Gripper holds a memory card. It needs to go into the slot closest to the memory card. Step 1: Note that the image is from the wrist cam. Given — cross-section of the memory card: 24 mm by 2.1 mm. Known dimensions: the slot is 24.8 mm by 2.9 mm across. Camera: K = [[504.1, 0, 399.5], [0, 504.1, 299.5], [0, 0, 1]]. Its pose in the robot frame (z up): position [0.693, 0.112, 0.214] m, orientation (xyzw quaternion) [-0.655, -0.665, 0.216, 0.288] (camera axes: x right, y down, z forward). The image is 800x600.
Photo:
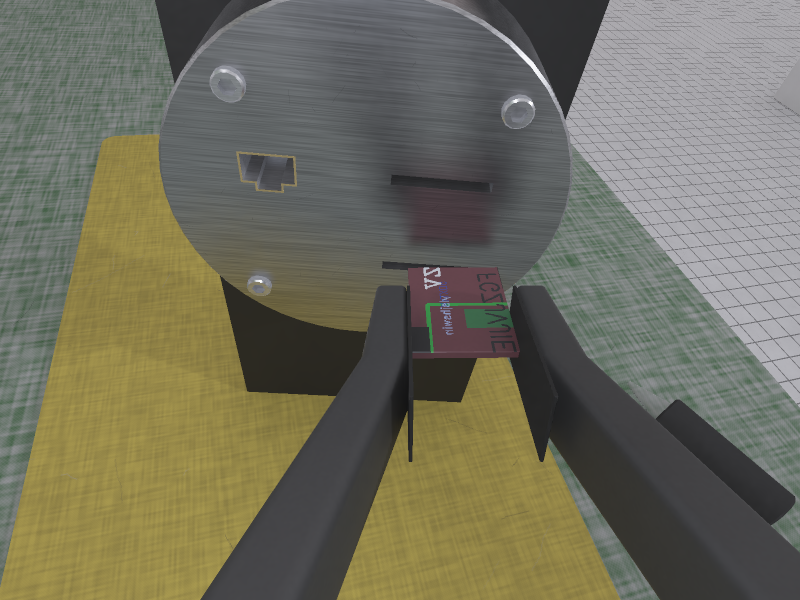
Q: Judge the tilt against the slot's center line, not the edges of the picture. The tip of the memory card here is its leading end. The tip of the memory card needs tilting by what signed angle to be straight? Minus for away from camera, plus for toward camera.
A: +9°
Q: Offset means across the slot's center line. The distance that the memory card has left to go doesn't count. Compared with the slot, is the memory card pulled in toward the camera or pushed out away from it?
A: Pulled in
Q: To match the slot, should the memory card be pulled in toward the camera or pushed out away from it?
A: Pushed out
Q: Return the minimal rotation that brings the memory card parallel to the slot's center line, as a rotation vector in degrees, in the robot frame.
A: [0, 9, 0]
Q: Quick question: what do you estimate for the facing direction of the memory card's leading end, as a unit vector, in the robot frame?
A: [-0.99, 0.03, -0.15]
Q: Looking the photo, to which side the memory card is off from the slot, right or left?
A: Right
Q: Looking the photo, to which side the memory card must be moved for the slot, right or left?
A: Left
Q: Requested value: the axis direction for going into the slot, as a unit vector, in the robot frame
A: [-1.00, 0.02, 0.00]
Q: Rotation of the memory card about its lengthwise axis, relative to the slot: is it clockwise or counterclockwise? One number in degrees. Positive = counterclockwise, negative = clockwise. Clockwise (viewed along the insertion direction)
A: 6
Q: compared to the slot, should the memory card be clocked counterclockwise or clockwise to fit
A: clockwise
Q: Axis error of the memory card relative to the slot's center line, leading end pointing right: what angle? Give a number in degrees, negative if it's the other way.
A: -1
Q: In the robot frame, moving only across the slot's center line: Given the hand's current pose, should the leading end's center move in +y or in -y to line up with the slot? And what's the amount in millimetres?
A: -y, 6 mm
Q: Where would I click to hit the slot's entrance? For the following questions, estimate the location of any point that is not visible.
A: (425, 267)
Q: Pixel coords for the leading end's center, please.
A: (452, 270)
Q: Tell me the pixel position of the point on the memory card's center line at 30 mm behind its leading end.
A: (464, 348)
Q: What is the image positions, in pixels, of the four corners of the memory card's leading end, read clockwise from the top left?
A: (408, 267), (497, 266), (496, 273), (408, 273)
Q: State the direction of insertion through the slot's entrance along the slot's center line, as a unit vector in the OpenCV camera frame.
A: [0.00, -0.75, 0.67]
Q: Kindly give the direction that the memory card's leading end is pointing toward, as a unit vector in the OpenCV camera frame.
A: [-0.01, -0.63, 0.77]
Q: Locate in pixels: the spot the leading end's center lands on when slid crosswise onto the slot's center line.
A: (426, 281)
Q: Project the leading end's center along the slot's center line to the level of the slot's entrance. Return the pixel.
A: (451, 256)
